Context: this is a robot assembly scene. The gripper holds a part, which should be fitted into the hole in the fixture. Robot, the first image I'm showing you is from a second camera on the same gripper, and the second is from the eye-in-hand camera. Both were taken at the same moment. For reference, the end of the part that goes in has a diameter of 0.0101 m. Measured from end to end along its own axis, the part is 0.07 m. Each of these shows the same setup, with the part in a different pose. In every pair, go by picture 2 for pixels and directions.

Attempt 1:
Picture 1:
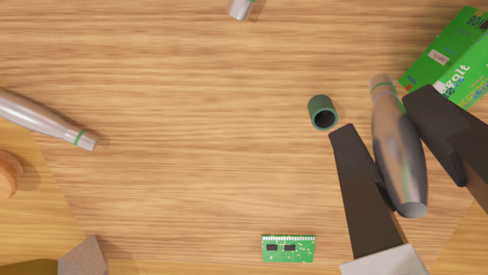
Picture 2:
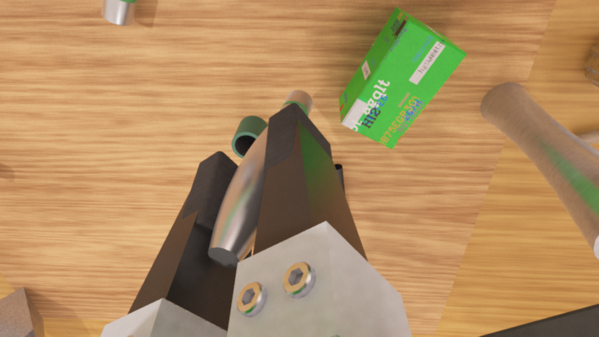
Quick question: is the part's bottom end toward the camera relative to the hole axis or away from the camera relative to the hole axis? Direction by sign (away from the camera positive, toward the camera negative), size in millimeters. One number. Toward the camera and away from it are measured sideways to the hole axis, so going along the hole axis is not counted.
-26.0

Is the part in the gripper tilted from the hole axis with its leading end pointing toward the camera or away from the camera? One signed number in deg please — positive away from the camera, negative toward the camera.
-9

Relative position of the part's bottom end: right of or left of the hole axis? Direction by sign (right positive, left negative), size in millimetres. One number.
15.0
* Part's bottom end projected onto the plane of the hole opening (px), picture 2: (300, 100)

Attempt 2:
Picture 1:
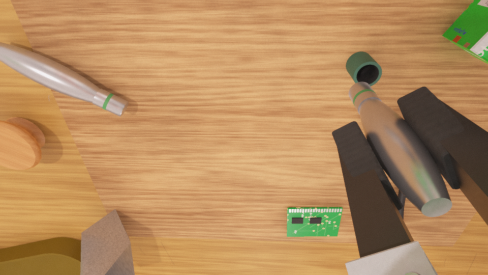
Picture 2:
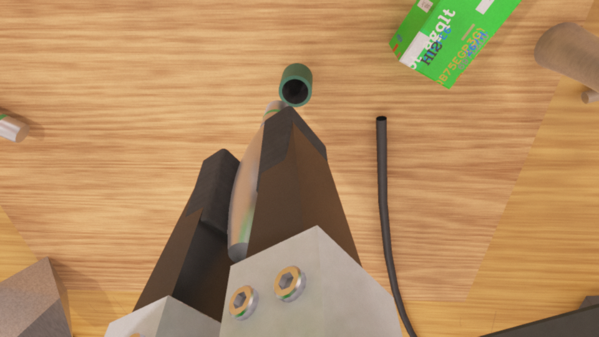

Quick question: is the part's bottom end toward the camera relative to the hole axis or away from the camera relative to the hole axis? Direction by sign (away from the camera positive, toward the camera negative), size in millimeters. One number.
5.3

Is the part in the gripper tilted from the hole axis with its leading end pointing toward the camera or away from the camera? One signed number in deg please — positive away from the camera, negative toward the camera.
0

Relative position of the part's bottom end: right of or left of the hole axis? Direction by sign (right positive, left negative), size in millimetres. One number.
-4.8
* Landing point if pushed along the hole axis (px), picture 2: (281, 101)

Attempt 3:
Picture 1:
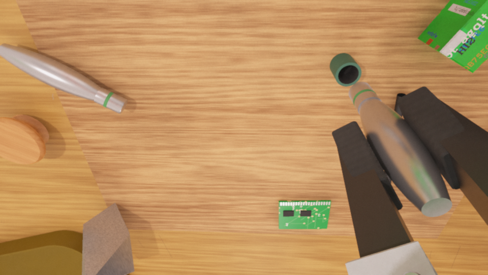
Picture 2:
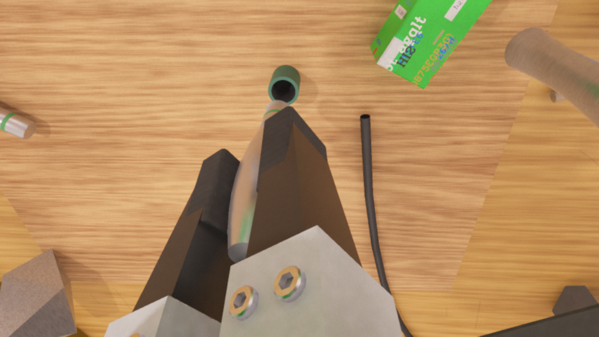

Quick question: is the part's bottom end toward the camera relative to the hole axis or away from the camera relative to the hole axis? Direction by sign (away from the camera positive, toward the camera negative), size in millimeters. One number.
0.0

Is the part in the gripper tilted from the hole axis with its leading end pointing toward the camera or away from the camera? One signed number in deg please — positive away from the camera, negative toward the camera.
0

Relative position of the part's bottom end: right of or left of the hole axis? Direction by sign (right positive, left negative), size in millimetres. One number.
0.0
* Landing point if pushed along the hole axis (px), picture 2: (283, 91)

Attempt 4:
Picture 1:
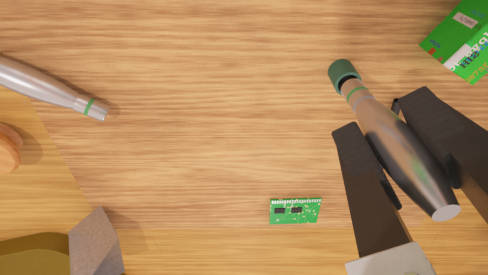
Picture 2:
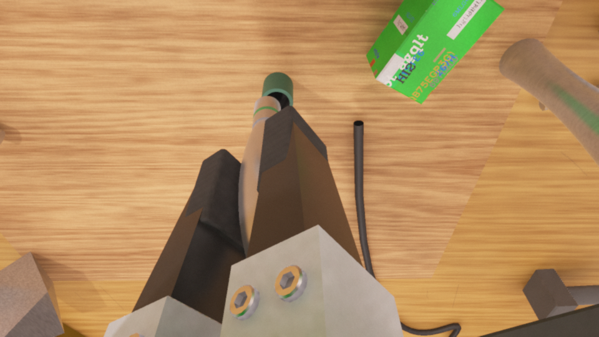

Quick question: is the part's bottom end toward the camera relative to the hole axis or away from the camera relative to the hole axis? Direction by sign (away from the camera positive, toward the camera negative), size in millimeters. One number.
-4.0

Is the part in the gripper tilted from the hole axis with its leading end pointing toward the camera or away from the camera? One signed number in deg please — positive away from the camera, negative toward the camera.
2

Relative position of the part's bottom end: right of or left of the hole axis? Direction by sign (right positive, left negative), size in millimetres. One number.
-3.6
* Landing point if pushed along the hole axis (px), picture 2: (269, 93)
